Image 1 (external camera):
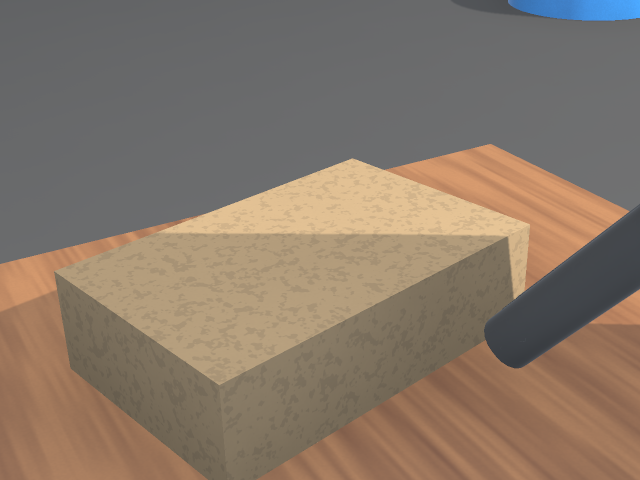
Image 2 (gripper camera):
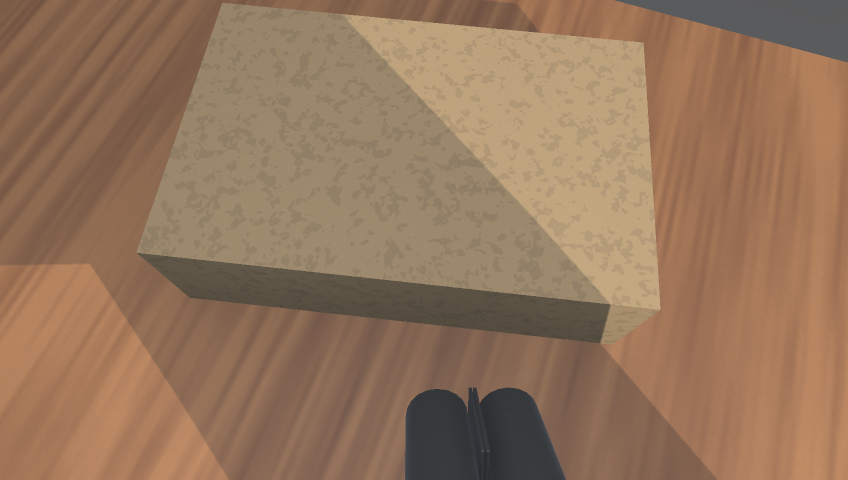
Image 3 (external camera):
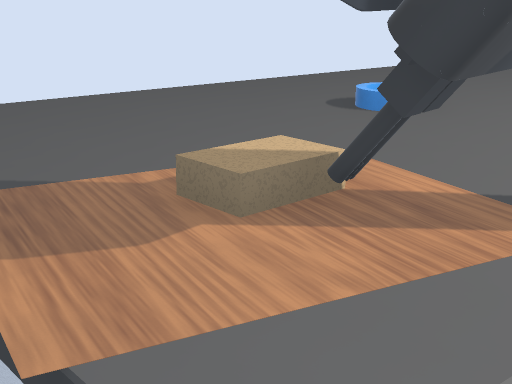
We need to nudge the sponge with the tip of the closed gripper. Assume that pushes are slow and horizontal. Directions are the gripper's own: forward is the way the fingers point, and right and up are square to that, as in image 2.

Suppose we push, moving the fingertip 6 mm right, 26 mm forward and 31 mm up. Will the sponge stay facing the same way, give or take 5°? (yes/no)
no

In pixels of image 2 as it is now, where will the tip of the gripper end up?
[489, 231]

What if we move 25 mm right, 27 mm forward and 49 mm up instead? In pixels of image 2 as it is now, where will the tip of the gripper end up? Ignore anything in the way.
[575, 150]

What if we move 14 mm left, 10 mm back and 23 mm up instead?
[394, 332]

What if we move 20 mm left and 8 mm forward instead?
[371, 398]

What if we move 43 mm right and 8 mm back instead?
[710, 438]
